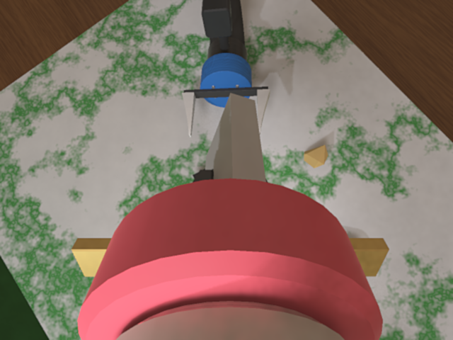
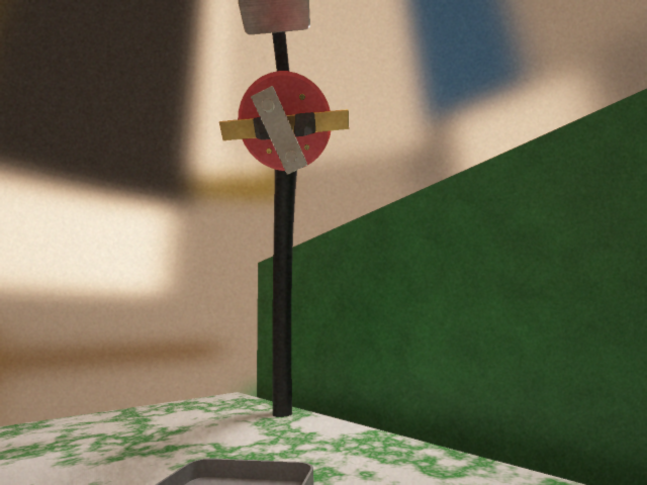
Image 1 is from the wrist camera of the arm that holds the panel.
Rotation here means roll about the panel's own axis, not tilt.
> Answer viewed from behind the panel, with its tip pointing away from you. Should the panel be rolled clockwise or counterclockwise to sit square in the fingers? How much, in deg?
19 deg counterclockwise
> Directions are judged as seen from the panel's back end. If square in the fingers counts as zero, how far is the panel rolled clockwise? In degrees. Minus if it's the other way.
+19
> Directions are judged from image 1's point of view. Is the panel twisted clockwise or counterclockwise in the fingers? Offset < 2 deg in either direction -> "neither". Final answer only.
clockwise
